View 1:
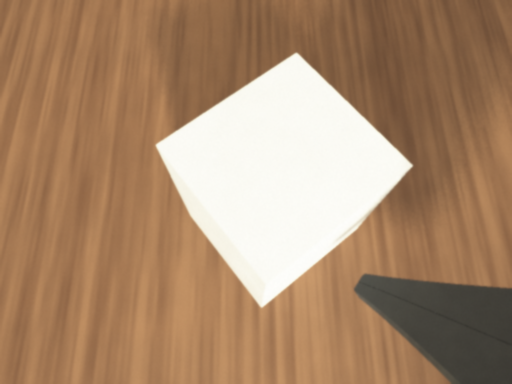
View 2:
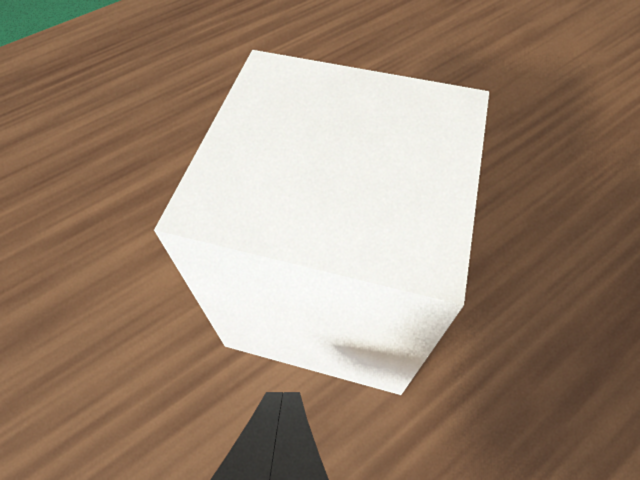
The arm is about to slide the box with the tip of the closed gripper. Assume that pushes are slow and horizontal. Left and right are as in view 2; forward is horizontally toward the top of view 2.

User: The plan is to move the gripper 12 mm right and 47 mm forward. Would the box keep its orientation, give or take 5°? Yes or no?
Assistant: Yes
